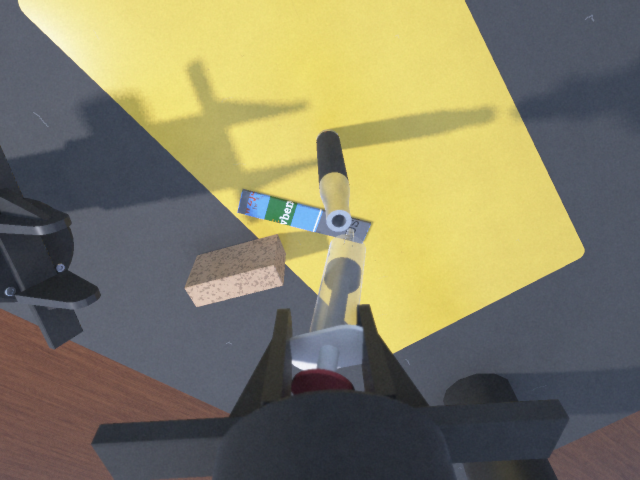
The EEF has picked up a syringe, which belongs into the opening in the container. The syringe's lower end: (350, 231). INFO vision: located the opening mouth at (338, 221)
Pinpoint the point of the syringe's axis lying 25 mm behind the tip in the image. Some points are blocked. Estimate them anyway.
(344, 266)
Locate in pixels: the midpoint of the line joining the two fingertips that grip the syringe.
(323, 314)
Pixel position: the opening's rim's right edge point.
(346, 219)
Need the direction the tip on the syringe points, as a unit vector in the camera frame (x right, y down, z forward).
[0.16, -0.59, 0.79]
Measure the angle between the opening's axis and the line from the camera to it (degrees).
30.9°
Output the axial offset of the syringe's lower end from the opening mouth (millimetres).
10.2 mm
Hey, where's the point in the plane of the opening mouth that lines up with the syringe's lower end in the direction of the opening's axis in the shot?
(348, 220)
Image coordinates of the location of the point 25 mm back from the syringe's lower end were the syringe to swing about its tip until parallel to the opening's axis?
(356, 264)
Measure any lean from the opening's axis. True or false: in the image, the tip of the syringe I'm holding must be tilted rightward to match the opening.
False
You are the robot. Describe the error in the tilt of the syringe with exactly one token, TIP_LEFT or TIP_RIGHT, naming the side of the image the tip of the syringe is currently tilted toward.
TIP_RIGHT
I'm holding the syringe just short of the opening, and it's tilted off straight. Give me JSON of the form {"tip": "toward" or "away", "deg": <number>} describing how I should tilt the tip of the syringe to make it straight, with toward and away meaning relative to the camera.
{"tip": "away", "deg": 1.7}
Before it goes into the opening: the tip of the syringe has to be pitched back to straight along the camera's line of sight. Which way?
Away from the lens
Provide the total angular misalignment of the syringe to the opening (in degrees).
11.6°
